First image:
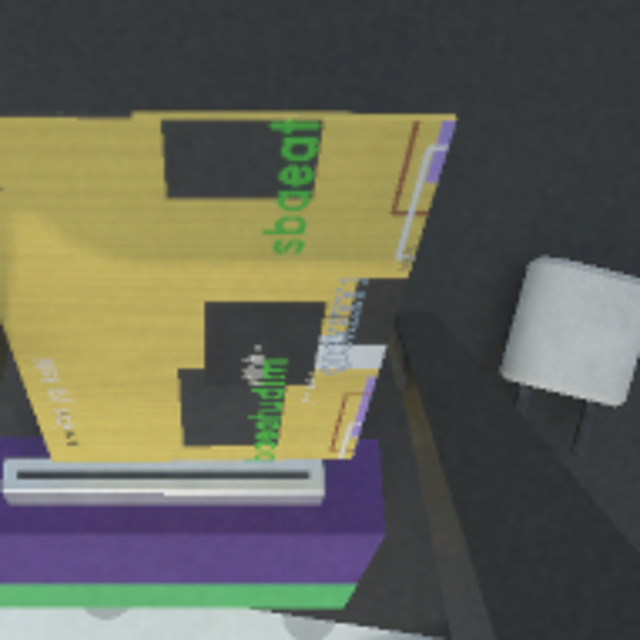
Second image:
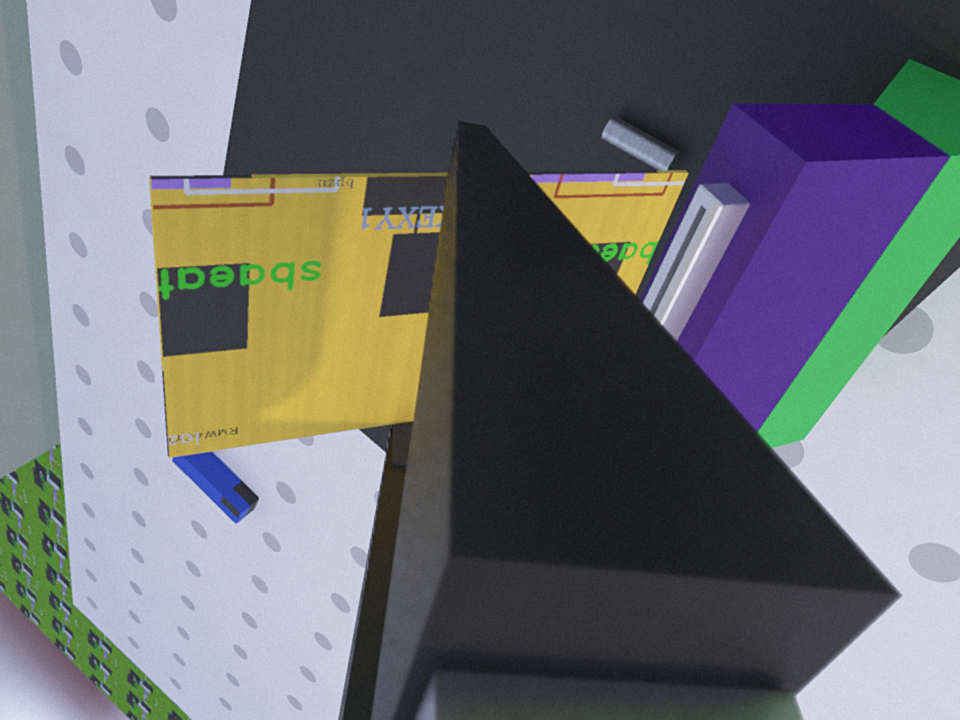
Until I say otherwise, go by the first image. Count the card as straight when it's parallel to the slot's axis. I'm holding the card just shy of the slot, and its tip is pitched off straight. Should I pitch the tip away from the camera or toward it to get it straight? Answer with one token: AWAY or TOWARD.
AWAY
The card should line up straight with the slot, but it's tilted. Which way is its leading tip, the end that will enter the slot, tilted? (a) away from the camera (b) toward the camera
b
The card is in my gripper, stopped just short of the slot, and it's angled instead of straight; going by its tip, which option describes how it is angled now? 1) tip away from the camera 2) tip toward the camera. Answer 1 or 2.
2
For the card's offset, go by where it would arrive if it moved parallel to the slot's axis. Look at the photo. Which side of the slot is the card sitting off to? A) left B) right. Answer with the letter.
B
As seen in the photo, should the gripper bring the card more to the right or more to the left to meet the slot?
It should bring it more to the left.
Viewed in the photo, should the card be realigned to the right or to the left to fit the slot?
Left
